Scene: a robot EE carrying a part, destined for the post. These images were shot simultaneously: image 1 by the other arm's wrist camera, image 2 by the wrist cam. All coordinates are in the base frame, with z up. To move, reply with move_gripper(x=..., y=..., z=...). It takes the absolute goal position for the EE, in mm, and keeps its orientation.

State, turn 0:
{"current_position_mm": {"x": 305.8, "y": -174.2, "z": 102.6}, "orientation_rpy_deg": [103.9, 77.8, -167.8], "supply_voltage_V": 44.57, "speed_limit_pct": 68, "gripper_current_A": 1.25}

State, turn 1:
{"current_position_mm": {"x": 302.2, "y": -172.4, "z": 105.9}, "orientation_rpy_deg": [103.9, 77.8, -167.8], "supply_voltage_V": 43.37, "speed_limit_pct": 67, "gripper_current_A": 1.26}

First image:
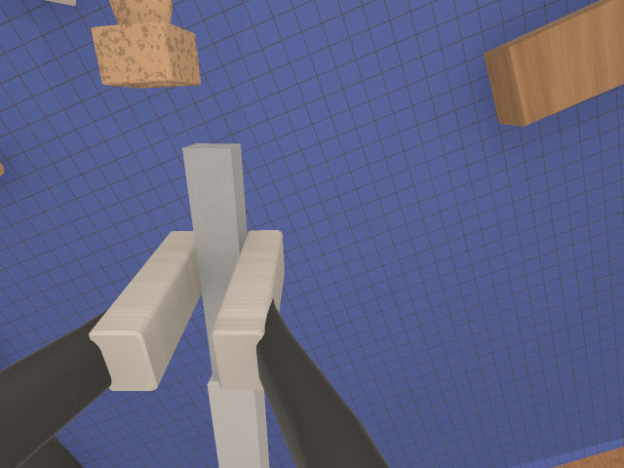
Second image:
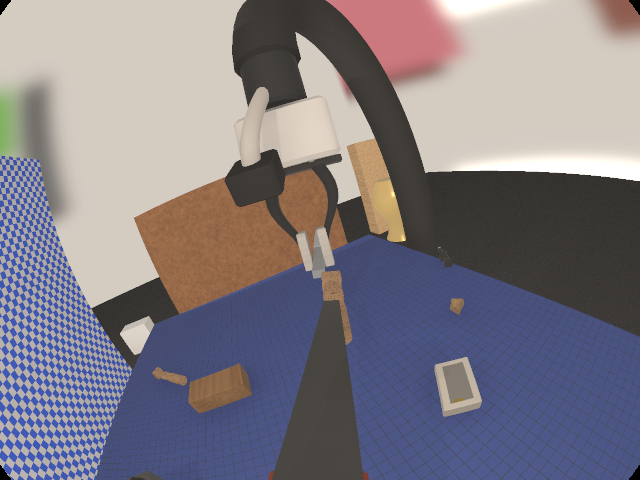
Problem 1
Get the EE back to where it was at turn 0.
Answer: move_gripper(x=305.8, y=-174.2, z=102.6)
